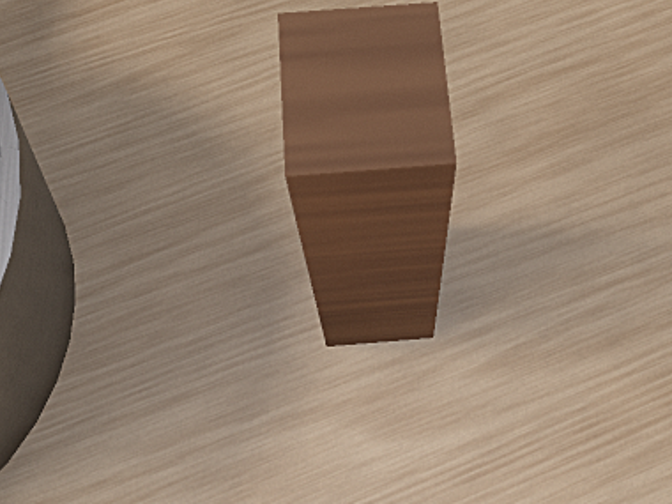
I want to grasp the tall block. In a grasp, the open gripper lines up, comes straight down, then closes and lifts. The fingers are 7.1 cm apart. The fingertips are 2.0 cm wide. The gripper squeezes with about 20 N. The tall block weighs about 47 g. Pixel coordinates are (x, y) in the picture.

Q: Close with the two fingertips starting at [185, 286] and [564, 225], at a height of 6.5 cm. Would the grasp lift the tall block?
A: Yes.
